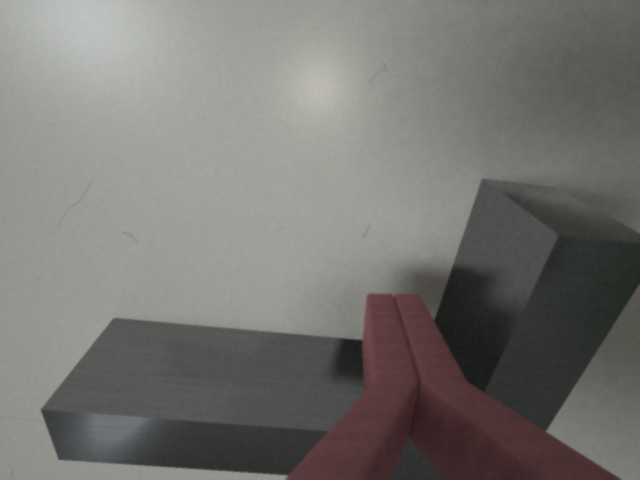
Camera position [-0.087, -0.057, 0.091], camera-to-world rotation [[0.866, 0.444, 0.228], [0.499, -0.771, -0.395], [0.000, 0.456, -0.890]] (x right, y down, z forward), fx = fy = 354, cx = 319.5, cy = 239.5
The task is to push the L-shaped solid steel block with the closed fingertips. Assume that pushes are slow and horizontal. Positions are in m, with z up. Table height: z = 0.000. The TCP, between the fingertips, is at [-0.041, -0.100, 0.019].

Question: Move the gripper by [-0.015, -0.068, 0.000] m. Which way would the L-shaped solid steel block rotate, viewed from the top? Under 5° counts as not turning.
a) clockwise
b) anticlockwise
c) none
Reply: b

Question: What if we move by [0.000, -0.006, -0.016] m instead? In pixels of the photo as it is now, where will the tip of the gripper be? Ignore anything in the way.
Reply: [369, 300]

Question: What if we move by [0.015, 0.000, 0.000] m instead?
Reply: [435, 343]
